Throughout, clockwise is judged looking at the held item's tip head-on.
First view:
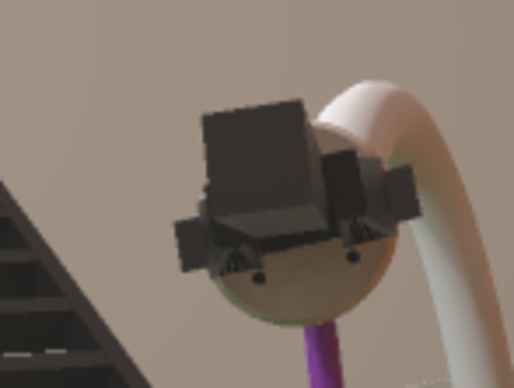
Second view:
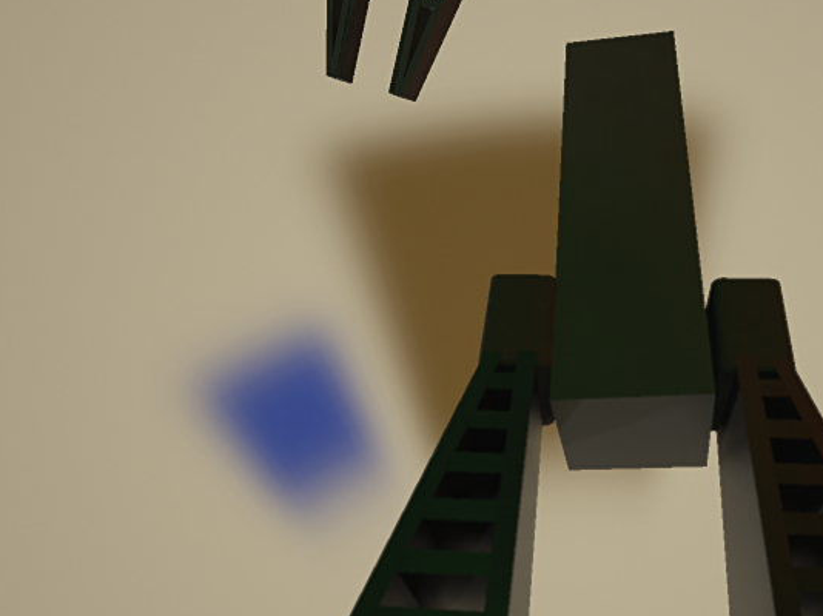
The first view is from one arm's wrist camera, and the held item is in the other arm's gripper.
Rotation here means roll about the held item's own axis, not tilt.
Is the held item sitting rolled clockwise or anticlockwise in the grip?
Clockwise
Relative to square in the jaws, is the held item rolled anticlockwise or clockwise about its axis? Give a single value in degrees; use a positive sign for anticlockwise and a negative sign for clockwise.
-6
